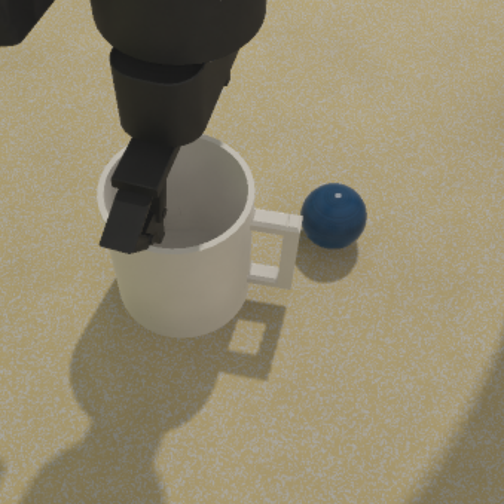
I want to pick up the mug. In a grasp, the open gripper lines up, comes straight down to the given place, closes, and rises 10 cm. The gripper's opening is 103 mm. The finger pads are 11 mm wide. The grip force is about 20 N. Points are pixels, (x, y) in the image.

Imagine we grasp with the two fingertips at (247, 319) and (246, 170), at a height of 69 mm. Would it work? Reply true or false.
true
